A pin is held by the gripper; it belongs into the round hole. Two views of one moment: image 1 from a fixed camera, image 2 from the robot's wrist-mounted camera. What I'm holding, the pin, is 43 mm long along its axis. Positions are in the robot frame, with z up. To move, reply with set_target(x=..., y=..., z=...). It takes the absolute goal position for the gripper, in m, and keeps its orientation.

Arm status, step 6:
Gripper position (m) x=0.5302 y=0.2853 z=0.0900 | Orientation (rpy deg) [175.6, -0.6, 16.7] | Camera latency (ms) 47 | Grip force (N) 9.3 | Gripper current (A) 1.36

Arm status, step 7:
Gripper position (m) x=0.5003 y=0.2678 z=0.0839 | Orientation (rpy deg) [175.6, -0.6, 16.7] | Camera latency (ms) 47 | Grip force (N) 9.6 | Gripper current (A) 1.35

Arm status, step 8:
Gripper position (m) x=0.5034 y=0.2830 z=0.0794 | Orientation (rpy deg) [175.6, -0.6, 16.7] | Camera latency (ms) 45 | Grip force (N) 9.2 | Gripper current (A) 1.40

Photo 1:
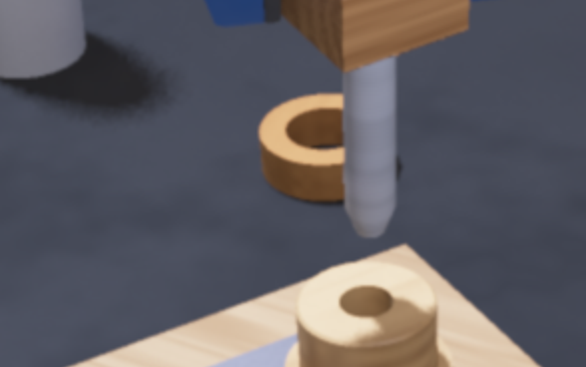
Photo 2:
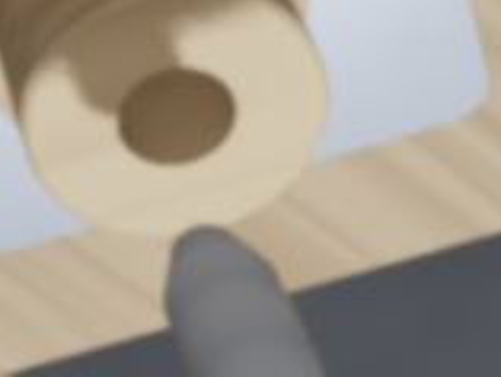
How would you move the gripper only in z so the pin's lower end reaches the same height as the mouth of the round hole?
set_target(x=0.5034, y=0.2830, z=0.0685)

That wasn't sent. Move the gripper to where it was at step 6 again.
set_target(x=0.5302, y=0.2853, z=0.0900)
